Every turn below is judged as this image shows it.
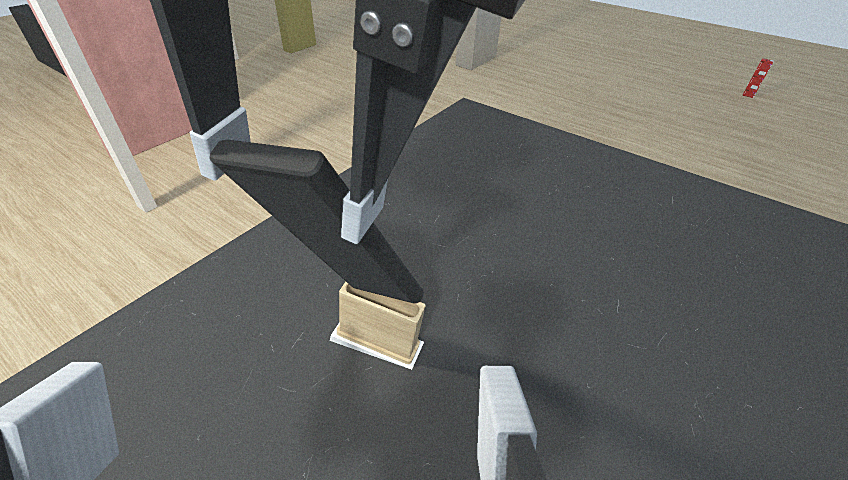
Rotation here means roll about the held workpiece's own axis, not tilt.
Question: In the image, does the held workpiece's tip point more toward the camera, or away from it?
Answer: Away
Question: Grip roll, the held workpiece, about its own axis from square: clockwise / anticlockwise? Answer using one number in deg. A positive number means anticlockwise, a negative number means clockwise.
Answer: 6
